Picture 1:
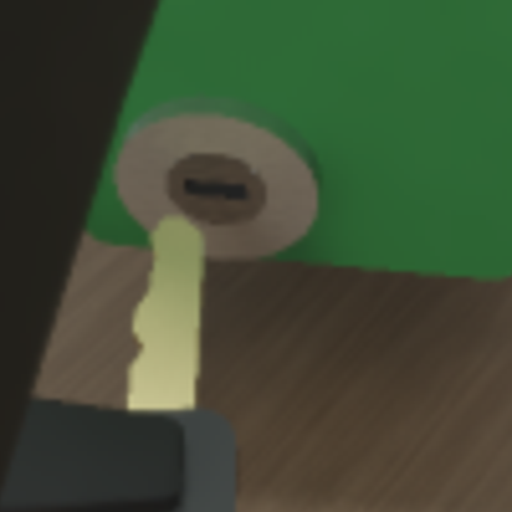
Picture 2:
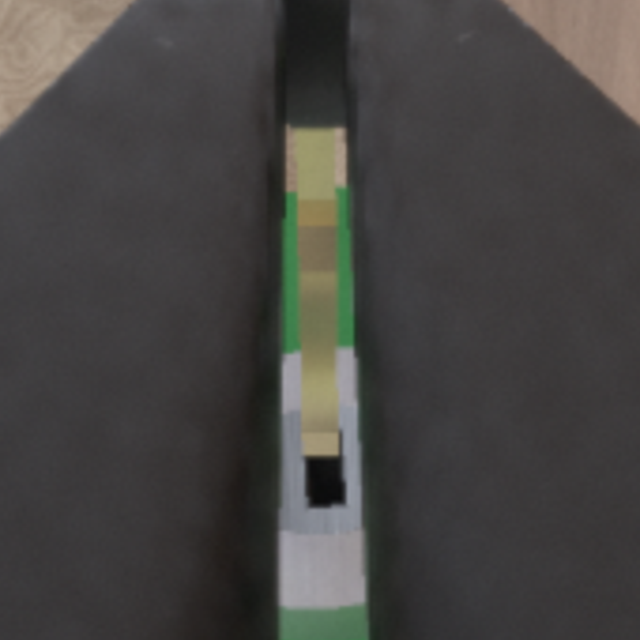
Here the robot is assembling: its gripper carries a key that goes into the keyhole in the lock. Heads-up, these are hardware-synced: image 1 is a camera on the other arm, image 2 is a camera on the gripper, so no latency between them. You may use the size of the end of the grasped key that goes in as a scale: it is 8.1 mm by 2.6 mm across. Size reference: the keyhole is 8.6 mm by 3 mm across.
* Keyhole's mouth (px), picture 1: [216, 189]
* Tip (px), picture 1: [173, 222]
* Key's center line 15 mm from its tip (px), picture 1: [166, 324]
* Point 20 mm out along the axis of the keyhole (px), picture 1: [183, 311]
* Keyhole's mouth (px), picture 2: [324, 467]
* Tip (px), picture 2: [320, 446]
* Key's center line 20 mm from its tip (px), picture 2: [316, 196]
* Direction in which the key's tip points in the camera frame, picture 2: [0.05, 0.93, 0.37]
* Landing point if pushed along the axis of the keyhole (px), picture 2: [329, 509]
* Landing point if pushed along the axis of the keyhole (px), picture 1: [184, 187]
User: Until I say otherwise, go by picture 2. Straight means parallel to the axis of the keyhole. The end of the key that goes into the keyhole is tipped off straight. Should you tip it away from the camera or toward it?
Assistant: away
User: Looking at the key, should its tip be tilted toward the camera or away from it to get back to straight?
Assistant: away
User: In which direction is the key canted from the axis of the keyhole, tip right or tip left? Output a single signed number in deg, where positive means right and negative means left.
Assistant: -6
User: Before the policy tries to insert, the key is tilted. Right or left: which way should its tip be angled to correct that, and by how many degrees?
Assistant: Right, 6 degrees
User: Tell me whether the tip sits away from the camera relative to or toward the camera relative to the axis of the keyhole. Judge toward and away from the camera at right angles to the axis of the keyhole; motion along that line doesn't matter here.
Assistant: Toward
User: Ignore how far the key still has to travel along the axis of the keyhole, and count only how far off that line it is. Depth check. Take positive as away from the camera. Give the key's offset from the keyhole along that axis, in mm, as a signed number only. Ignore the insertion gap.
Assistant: -4.5
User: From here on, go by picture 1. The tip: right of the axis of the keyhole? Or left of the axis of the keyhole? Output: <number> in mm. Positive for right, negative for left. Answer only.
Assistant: -4.3
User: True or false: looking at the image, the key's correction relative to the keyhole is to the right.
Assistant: True
